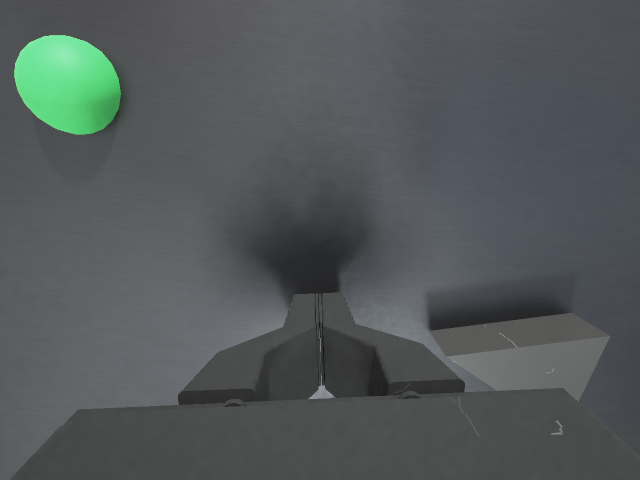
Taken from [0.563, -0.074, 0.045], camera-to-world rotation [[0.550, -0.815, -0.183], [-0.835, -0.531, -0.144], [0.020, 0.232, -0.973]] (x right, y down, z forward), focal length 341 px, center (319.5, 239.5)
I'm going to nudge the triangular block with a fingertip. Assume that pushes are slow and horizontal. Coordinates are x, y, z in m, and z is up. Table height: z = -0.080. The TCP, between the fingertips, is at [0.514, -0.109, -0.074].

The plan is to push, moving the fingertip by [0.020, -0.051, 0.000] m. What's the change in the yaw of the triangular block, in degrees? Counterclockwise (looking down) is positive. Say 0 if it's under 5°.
0
